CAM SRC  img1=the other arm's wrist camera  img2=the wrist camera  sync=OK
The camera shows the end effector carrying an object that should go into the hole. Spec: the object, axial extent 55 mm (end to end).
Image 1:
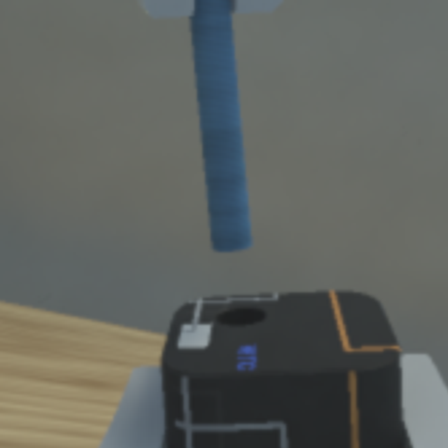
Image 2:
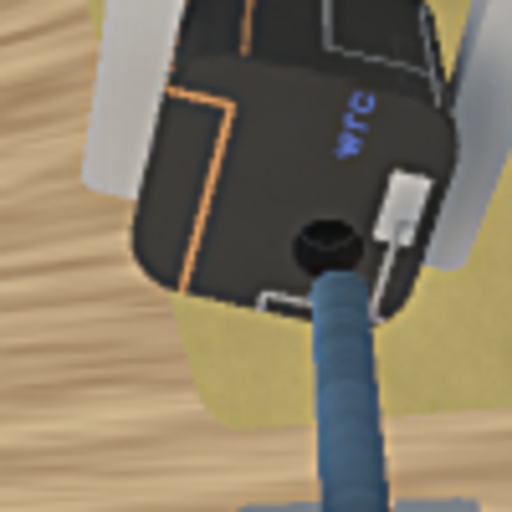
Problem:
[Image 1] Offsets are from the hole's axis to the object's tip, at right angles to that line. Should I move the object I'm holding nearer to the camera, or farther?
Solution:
I should move it farther.

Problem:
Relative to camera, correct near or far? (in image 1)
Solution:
Far

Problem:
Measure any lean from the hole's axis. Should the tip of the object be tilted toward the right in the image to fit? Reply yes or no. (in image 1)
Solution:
no

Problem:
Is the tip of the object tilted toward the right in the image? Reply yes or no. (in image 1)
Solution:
yes
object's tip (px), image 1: [232, 246]
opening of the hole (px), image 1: [240, 315]
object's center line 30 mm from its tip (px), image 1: [212, 34]
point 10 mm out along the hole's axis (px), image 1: [236, 249]
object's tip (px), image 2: [339, 294]
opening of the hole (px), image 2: [328, 250]
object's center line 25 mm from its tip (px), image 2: [351, 463]
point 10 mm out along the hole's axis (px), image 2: [329, 302]
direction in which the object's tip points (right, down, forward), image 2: [0.01, -0.47, 0.88]
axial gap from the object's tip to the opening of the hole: 10.9 mm
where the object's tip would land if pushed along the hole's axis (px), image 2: [337, 238]
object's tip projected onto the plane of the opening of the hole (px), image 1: [236, 320]

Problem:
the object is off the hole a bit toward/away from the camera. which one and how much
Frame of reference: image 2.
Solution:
toward, 1.5 mm

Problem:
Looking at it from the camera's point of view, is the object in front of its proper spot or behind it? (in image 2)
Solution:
front

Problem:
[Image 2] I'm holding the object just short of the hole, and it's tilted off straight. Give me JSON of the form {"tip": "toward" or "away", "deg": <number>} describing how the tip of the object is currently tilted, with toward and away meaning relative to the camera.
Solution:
{"tip": "toward", "deg": 2}

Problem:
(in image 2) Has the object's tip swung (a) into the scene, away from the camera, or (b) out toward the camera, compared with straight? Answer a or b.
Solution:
b
